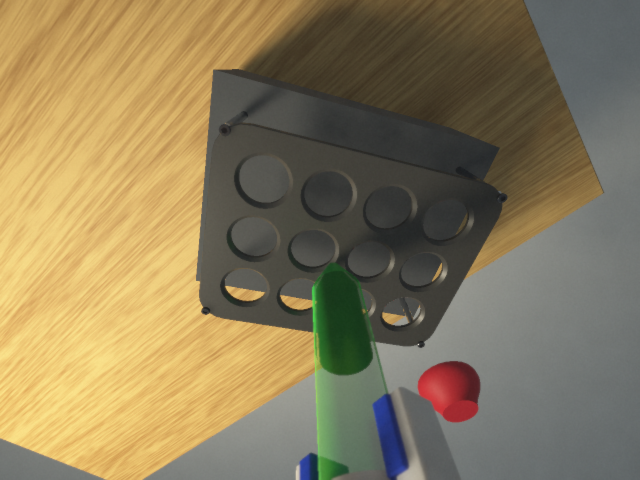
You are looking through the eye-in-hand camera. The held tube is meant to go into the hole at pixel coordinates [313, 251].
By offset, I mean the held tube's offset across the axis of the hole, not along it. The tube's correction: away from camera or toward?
Toward the camera.
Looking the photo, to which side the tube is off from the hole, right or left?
Right
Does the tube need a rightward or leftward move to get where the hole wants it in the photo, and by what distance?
Leftward, 10.8 mm
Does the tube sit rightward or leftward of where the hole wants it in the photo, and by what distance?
Rightward, 10.8 mm
